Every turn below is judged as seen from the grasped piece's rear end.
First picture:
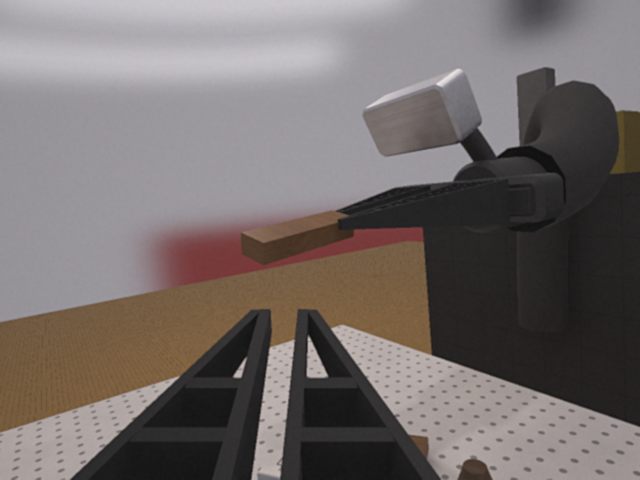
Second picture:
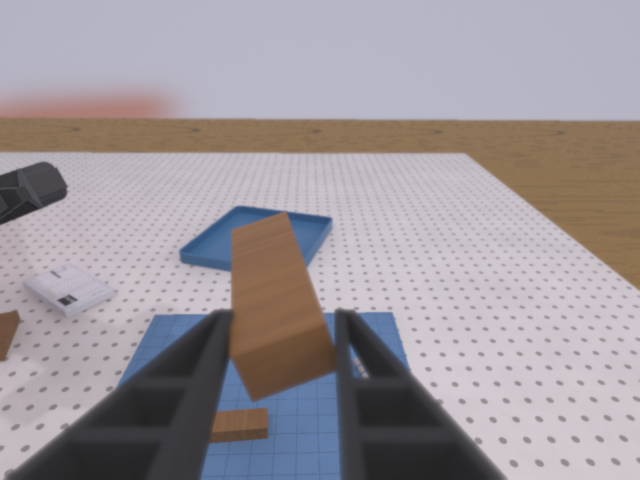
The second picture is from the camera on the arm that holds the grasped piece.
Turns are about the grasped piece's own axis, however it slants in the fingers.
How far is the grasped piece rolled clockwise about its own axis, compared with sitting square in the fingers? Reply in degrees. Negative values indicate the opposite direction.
-16
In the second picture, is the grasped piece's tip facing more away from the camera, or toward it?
Away
